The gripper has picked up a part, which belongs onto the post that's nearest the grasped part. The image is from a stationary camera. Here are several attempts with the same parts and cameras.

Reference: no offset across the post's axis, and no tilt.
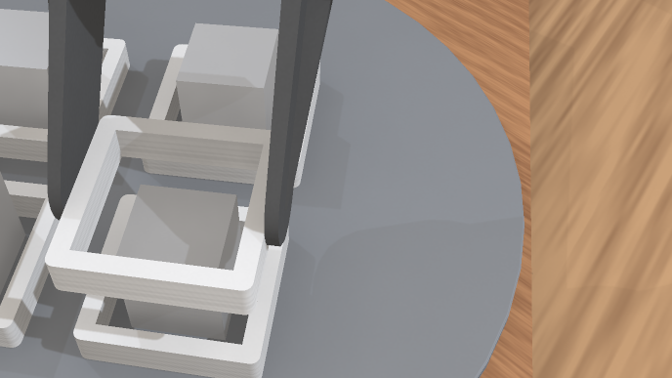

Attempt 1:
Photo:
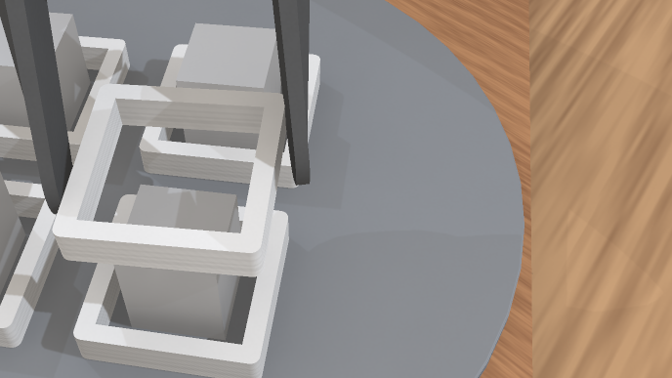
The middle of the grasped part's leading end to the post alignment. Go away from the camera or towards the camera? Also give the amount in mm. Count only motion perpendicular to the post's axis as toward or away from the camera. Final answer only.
towards, 6.3 mm
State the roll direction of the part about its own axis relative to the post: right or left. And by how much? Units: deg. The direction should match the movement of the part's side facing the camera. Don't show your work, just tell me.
right, 2.0 degrees
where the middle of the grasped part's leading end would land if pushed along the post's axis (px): (182, 206)

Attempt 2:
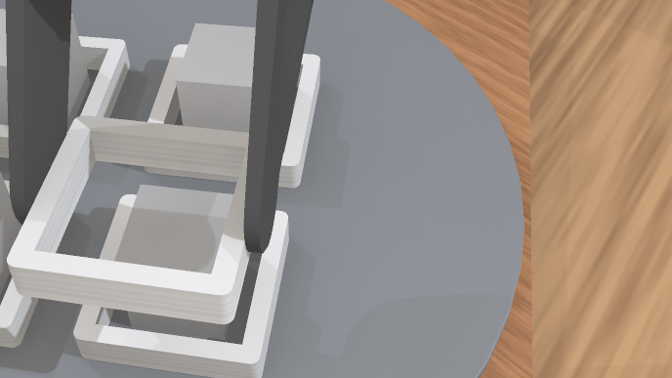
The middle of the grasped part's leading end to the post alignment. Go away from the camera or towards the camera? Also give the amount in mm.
away, 8.9 mm
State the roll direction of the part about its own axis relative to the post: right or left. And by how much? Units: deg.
0.0 degrees
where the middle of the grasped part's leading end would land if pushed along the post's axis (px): (158, 263)

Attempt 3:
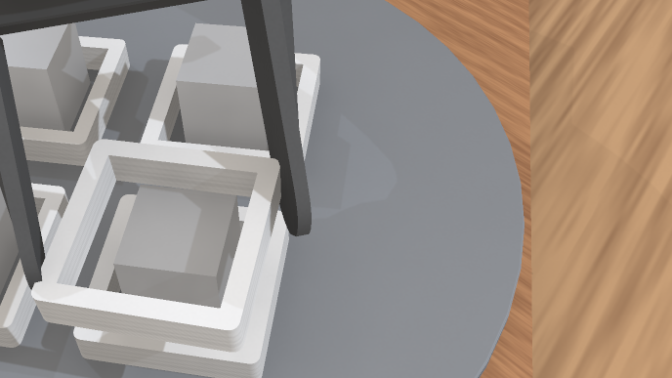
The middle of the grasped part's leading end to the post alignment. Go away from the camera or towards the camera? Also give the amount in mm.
away, 6.9 mm
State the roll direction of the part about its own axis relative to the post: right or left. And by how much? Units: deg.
left, 2.1 degrees
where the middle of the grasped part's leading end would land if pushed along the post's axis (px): (167, 254)

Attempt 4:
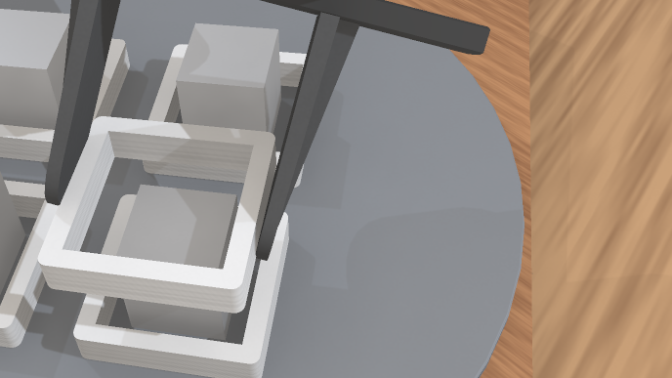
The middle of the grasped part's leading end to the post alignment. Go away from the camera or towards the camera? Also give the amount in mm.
towards, 2.5 mm
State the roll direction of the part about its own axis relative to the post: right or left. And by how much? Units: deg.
0.0 degrees
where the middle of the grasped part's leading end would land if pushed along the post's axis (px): (166, 222)

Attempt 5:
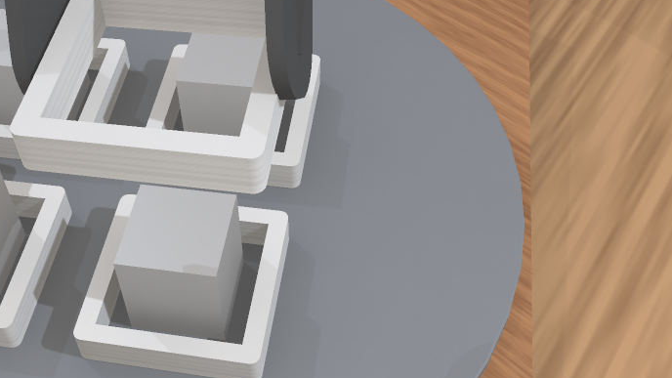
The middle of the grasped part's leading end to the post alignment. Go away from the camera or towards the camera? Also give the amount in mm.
away, 3.0 mm
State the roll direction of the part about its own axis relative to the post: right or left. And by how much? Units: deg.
0.0 degrees
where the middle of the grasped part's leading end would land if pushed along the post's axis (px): (193, 235)
